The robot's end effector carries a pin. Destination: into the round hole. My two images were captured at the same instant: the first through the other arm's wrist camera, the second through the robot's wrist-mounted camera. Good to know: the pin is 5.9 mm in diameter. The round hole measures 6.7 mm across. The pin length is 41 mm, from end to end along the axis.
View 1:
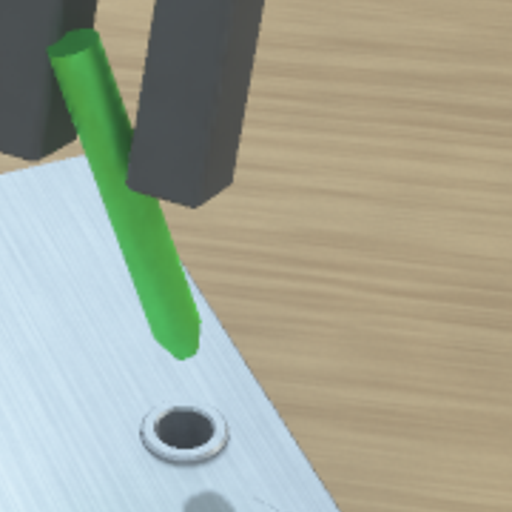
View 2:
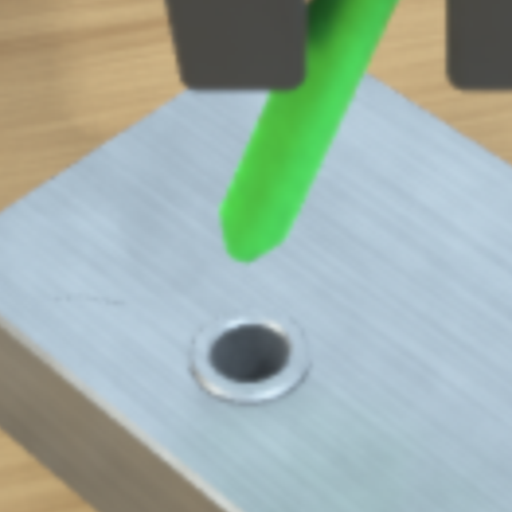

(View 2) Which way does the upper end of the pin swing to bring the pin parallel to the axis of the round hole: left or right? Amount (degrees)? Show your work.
Tip at [242, 248]
20 mm back along its center line: [320, 73]
If it were straight, that would be at [227, 61]
The difference has a component of 91.9 px right
At about 13.54 px/mm, that's 91.9 / 13.54 = 6.8 mm
Its upper end leans asin(6.8 / 20) = 20° that way, so its tip points left
So: Left, 20 deg
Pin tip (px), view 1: [185, 352]
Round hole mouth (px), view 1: [184, 427]
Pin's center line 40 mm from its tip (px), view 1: [76, 53]
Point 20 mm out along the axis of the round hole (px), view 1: [188, 298]
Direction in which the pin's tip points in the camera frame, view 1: [0.29, 0.82, 0.50]
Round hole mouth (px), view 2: [249, 350]
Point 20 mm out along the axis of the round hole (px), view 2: [237, 184]
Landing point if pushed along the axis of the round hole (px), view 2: [249, 346]
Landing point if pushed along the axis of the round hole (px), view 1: [183, 429]
